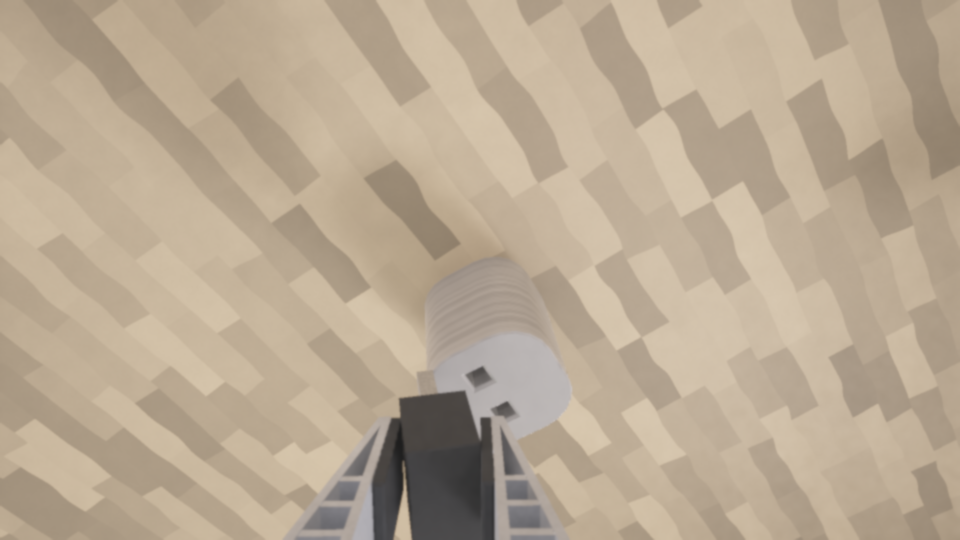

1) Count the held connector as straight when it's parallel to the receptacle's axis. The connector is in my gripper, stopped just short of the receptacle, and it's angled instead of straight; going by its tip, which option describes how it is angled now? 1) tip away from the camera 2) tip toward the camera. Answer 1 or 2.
1
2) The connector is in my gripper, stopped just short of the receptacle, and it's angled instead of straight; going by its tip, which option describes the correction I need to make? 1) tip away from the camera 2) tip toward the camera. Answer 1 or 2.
2
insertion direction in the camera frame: [-0.08, -0.48, 0.87]
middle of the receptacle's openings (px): [491, 396]
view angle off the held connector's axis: 33°
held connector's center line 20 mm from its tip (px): [437, 456]
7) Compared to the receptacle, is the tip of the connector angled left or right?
Left.
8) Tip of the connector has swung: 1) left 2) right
1
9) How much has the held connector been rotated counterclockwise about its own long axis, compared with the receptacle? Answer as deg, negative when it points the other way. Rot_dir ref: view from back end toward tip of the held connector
-28
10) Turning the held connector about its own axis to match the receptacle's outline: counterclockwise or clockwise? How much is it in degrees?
28° counterclockwise
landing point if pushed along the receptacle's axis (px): [426, 394]
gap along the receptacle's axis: 2.5 mm
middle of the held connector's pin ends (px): [426, 401]
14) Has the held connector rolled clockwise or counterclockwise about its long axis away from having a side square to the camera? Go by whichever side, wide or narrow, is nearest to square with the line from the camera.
clockwise
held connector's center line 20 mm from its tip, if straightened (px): [428, 467]
